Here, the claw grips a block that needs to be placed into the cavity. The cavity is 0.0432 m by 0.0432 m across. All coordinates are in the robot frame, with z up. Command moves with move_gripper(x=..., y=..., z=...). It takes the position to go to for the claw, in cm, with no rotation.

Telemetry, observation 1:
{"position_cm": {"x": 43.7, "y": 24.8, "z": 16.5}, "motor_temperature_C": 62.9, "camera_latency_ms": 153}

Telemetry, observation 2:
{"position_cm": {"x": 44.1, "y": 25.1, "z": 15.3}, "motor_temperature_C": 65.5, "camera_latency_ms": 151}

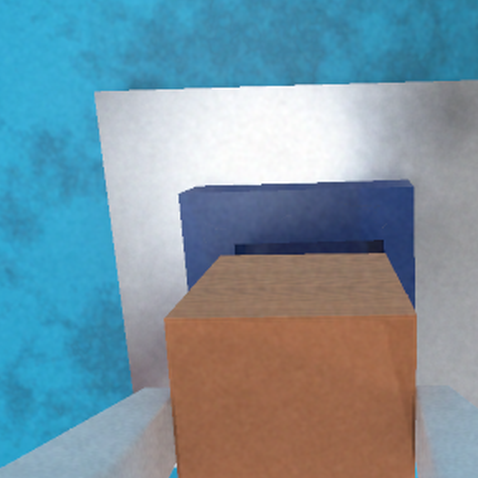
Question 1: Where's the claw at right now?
{"x": 44.1, "y": 25.1, "z": 15.3}
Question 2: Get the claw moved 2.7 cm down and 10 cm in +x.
move_gripper(x=54.1, y=25.1, z=12.6)
